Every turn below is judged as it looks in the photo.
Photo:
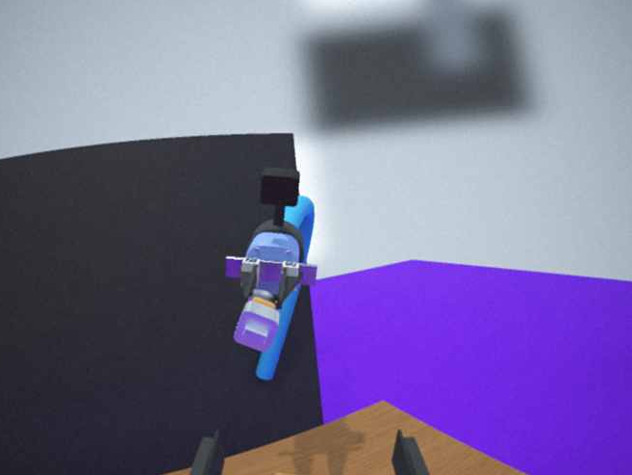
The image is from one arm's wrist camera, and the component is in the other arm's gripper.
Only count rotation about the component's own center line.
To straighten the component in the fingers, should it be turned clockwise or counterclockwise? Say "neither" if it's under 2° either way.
Counterclockwise
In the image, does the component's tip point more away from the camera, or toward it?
Toward
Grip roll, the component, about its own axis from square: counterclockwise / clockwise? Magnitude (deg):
17° clockwise
